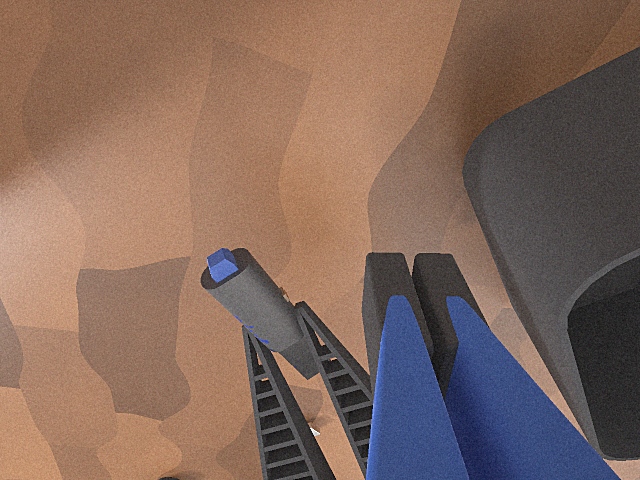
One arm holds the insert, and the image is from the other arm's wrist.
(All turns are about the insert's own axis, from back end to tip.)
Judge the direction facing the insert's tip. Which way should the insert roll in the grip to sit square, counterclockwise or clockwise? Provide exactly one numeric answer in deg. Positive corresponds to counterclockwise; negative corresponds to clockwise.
-17

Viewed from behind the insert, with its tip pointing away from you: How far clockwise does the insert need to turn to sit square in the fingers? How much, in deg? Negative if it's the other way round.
-17

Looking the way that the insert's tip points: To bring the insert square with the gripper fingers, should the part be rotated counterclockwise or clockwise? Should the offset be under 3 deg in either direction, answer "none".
counterclockwise

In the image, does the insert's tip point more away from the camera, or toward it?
toward
